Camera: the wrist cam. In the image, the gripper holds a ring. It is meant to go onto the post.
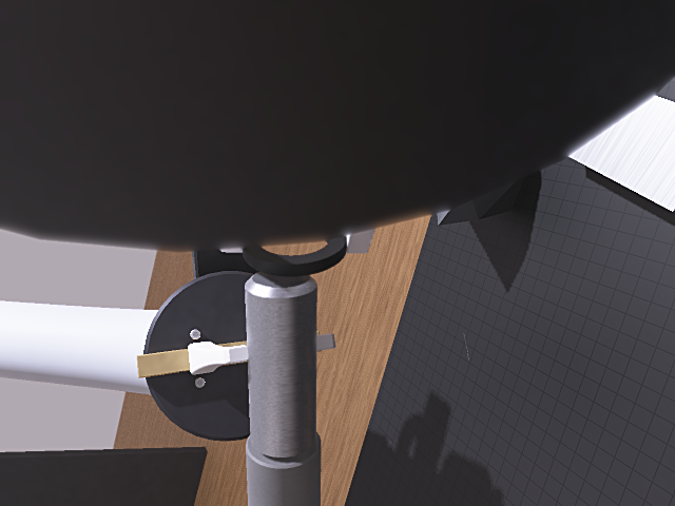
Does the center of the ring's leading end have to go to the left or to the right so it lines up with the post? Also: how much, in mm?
4.0 mm left

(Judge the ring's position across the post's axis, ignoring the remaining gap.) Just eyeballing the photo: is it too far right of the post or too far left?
It's too far right.

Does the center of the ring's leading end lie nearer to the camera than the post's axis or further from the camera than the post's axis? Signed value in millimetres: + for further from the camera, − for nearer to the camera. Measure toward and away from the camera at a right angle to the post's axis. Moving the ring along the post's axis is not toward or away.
14.6

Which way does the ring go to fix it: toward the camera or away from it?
Toward the camera, 14.6 mm.

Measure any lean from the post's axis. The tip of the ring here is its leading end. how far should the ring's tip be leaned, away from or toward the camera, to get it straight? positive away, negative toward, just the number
-11°

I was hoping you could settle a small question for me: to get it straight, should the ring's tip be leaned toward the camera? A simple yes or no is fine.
Yes

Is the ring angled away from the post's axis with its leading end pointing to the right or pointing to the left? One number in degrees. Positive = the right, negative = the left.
2

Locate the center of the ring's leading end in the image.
[295, 250]

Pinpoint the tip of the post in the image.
[281, 277]

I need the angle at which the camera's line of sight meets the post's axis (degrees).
70

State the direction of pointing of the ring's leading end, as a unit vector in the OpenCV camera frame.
[0.01, 0.88, 0.48]

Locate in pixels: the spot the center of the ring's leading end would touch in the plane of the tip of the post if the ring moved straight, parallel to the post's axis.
[295, 260]
